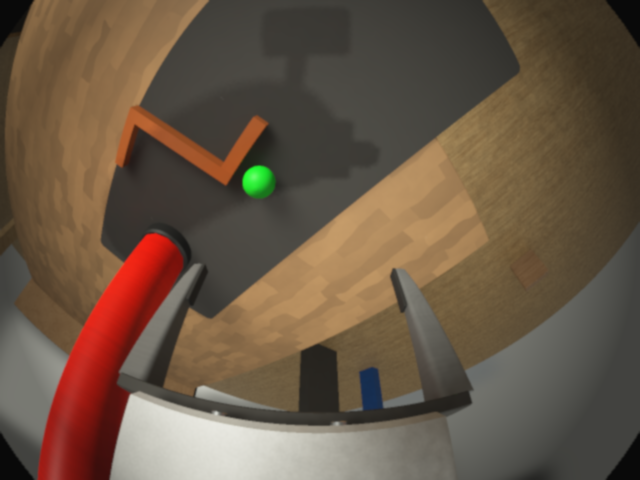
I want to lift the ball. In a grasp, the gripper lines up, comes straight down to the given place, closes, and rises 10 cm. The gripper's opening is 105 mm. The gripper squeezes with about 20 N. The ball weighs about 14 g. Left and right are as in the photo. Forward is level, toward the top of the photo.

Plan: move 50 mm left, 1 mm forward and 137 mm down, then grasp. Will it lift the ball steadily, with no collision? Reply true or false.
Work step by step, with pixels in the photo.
Open fingertips: [214, 179] and [309, 177]
Their height above the table: 21 mm
Way in: clear.
The fingers overlap it by 14 mm from their tips.
Width at the pads: 33 mm
Once gripped, the pads press on it about 15° from head-on.
Weight: about 14 g
Center of mass: [259, 182], 6 mm horizontally from the middle of where it's gripped
The pads can hold that.
Answer: true

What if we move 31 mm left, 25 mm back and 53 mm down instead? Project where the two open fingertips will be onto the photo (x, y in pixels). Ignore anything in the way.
[205, 245] and [330, 248]

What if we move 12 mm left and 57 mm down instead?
[219, 216] and [356, 218]
